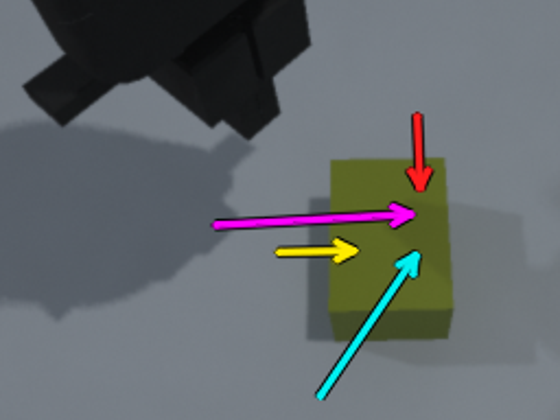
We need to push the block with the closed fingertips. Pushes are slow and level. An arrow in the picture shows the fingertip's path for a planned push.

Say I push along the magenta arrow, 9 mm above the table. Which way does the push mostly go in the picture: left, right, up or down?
right

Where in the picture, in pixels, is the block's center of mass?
[389, 250]

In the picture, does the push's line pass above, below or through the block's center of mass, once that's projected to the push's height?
Above it

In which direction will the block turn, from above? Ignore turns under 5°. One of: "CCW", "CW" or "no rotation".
CW
